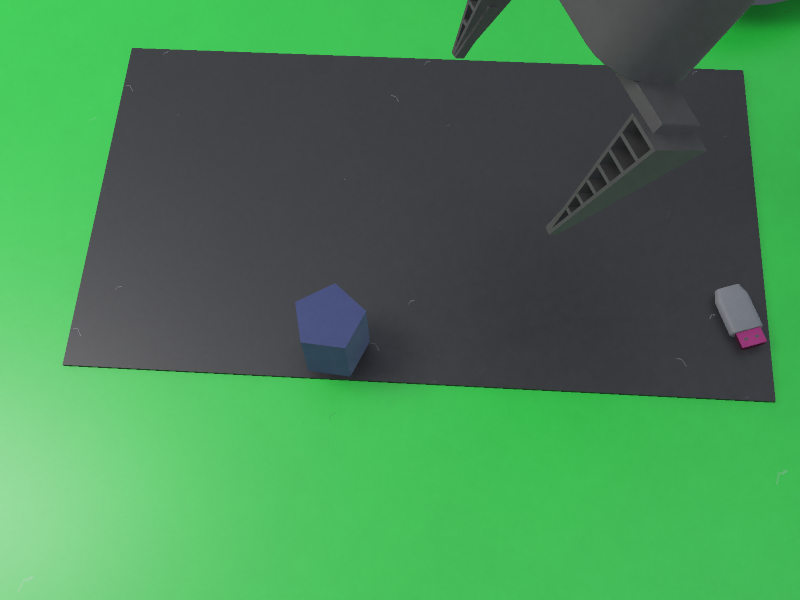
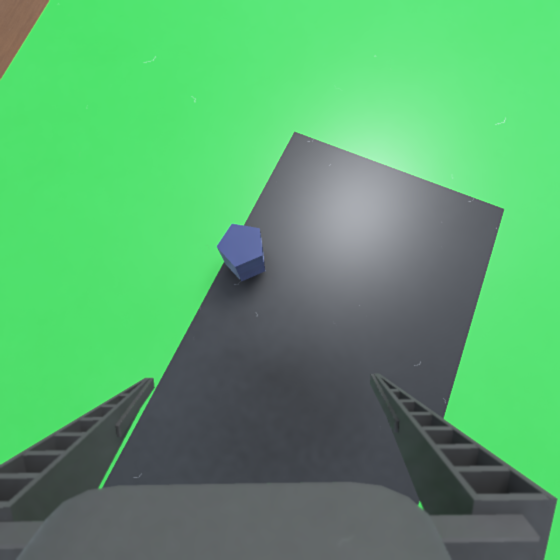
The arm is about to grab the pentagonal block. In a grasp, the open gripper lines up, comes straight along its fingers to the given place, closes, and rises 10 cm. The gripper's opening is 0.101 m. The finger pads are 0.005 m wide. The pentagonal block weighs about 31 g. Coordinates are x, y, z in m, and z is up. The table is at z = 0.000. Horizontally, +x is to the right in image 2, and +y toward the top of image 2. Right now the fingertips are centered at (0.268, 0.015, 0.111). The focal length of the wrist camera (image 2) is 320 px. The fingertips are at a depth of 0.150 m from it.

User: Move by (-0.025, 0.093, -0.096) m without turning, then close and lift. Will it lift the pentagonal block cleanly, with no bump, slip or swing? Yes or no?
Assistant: Yes
